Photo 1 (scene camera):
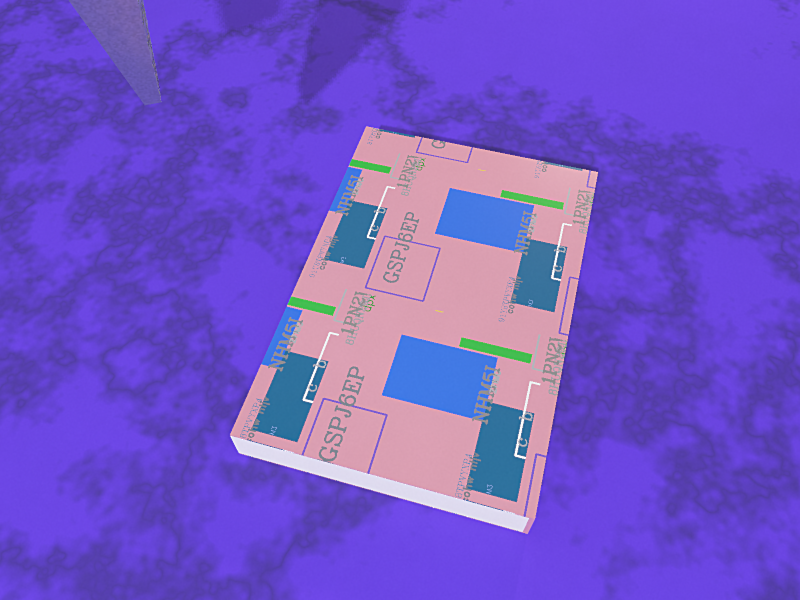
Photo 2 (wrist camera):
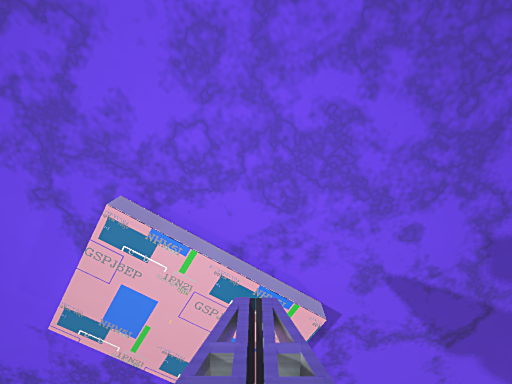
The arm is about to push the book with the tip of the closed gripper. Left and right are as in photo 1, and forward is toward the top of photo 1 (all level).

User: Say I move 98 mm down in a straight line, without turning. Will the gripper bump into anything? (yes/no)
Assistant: no
